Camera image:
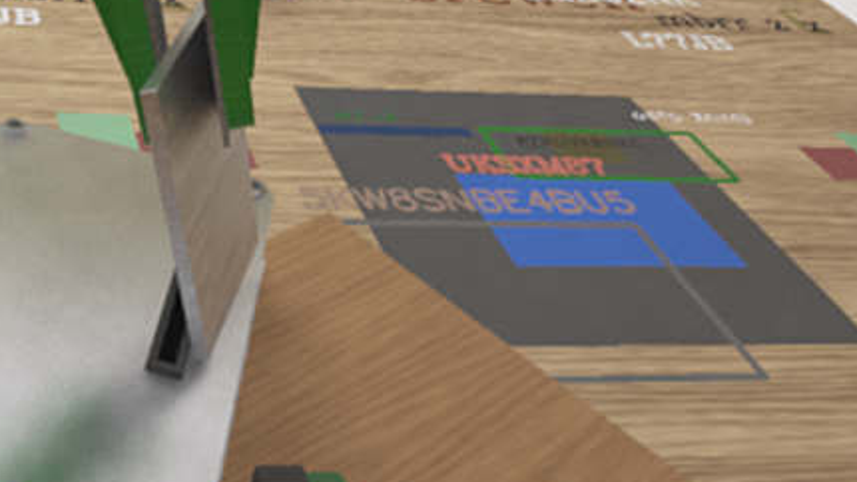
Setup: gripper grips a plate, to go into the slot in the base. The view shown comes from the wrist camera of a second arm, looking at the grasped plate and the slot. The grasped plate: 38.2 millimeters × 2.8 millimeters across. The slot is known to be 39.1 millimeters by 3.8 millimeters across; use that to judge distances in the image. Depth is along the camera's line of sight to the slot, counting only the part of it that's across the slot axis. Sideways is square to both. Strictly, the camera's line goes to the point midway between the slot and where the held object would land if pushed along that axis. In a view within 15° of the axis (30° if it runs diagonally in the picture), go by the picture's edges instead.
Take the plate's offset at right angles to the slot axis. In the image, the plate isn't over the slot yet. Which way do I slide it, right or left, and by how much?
Left, 9 mm
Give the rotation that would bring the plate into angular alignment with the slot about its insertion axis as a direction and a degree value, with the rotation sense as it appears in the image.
anticlockwise 7 deg
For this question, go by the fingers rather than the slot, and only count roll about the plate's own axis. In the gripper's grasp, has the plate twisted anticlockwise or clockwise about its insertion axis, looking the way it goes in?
Clockwise
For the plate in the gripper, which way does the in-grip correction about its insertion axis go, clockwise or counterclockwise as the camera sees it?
counterclockwise
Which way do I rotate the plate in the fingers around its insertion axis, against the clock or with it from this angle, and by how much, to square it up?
Against the clock, 18°
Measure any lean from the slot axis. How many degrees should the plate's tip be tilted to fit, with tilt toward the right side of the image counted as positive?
-22°
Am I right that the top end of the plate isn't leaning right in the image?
Yes
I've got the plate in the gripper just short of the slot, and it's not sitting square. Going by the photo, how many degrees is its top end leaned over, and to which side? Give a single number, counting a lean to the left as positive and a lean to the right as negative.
22°
